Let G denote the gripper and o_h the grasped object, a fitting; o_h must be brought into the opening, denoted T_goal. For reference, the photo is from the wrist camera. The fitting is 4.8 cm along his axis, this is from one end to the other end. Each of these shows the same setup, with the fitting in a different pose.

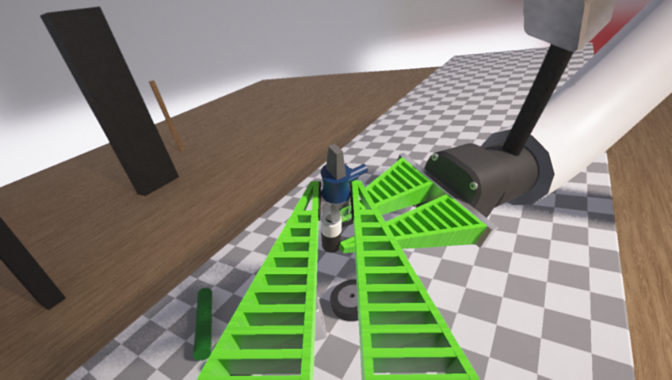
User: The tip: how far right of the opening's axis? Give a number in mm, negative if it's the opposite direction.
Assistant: 2.5
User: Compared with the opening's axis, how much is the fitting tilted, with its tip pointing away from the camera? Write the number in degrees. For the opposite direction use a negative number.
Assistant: 1

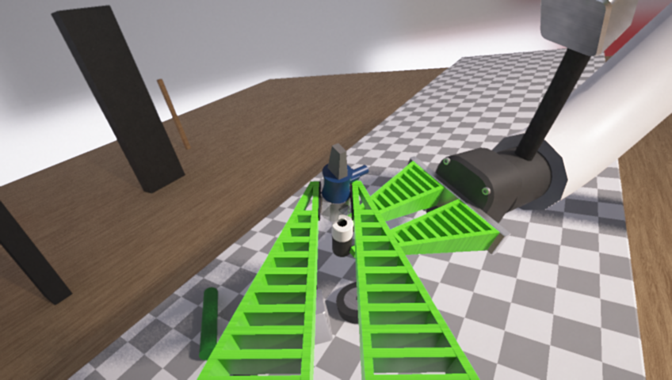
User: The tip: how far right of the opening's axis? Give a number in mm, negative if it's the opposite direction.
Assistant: -4.3
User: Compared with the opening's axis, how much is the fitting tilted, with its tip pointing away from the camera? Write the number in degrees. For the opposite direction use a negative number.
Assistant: 0

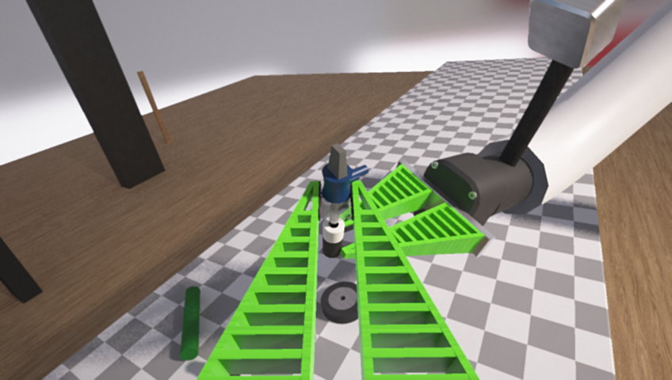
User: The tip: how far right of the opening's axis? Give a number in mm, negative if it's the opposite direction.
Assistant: 0.0
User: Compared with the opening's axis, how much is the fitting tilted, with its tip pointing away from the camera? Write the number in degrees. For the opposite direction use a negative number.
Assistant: 0

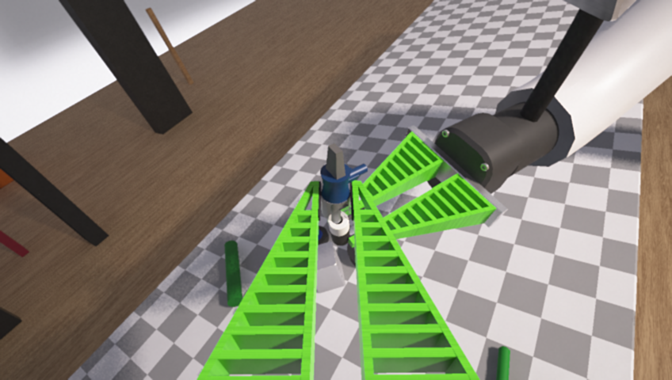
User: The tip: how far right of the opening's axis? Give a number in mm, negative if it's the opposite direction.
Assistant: -1.1
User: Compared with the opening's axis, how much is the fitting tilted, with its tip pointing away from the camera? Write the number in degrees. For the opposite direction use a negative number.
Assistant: -12

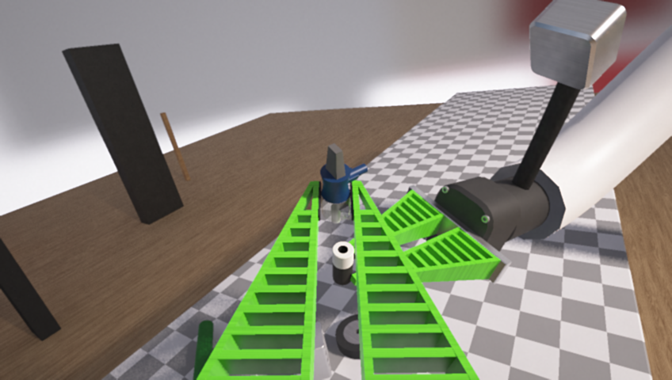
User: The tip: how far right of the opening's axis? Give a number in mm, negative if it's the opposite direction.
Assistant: -3.8
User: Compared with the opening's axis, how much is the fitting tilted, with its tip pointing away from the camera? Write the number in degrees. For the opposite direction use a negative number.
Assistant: 5

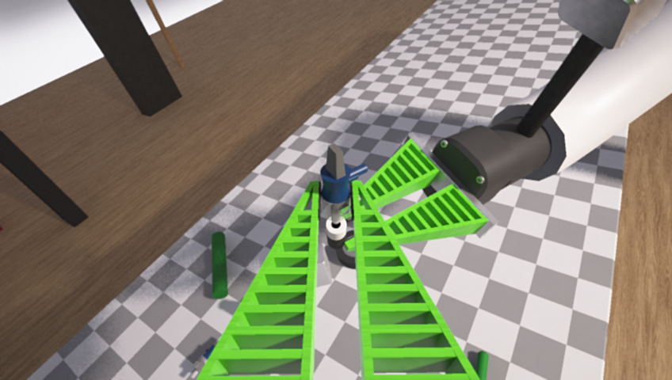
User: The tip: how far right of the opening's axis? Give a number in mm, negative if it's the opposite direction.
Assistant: 0.1
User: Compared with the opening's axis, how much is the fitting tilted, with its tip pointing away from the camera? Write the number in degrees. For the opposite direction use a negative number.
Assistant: -14

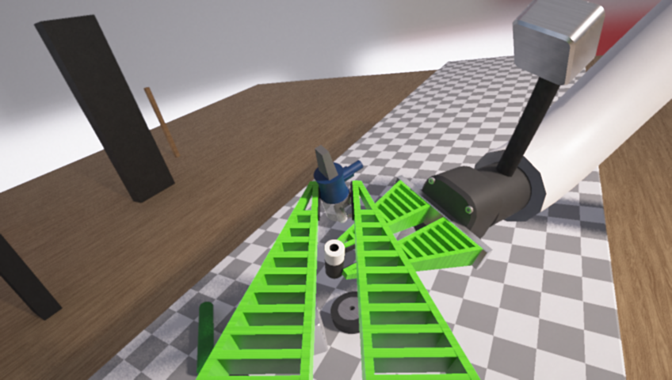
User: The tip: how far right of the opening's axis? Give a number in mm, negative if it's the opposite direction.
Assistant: 4.6
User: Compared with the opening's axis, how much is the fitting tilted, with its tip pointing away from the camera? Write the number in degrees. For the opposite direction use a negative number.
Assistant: 1

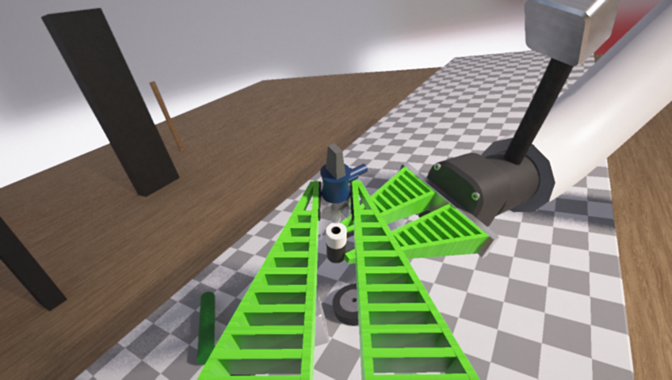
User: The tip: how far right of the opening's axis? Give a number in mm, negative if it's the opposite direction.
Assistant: 0.0
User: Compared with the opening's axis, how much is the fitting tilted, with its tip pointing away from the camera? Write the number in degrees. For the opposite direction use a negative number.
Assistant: 0
